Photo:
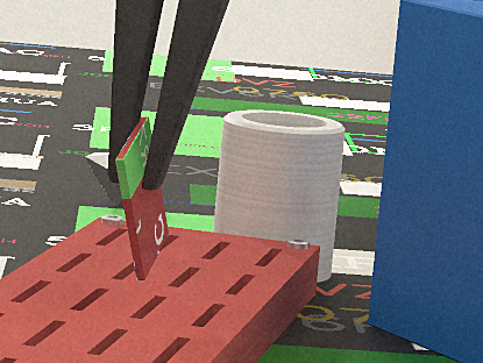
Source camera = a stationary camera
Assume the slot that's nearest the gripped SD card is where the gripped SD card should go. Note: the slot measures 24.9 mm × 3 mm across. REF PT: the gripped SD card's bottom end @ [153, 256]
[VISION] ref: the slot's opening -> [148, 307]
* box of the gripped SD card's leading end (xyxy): [136, 233, 168, 280]
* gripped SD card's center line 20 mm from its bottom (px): [140, 182]
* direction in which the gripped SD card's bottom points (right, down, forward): [0.12, 0.93, 0.36]
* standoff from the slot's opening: 12.5 mm
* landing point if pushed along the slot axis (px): [148, 307]

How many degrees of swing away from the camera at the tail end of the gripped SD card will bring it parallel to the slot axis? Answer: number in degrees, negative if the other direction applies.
14.7

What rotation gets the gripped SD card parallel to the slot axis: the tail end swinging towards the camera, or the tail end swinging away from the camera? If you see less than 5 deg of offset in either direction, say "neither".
away

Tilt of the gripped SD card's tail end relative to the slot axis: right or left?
left

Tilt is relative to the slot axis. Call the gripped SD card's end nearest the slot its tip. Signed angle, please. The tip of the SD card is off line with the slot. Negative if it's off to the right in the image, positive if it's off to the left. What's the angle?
-13.6°
